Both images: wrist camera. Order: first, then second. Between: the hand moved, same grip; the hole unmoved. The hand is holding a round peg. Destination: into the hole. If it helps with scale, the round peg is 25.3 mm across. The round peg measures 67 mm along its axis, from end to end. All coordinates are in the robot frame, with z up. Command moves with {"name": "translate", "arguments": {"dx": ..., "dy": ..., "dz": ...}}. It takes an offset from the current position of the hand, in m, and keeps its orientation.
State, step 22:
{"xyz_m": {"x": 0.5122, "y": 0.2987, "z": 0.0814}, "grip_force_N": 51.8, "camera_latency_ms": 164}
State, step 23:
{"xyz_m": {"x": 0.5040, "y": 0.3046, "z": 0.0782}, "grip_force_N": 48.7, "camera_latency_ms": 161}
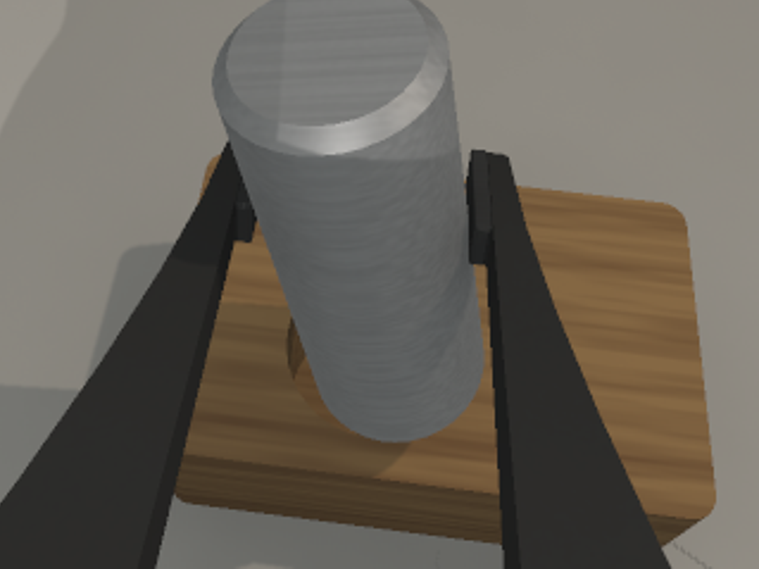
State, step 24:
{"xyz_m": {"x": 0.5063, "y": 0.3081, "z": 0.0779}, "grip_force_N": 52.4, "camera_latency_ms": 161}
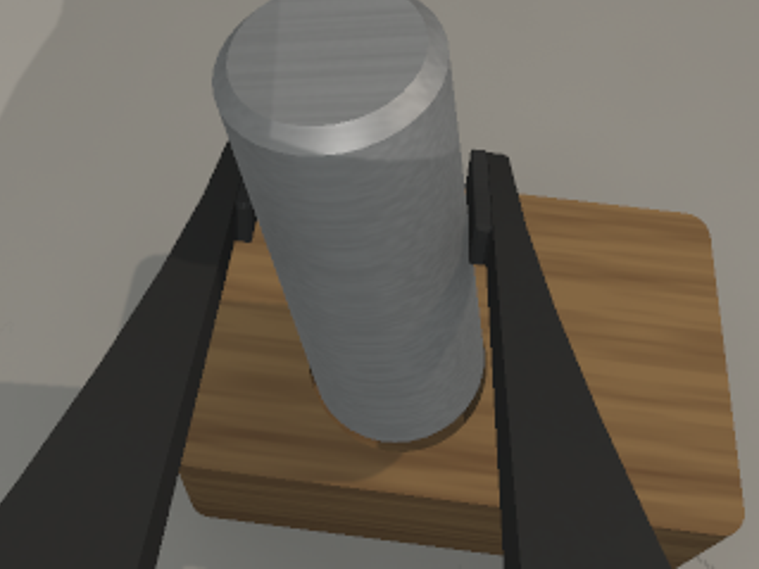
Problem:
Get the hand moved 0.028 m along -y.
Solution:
{"name": "translate", "arguments": {"dx": 0.0000, "dy": -0.0280, "dz": 0.0000}}
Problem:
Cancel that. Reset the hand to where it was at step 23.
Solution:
{"name": "translate", "arguments": {"dx": -0.0023, "dy": -0.0035, "dz": 0.0003}}
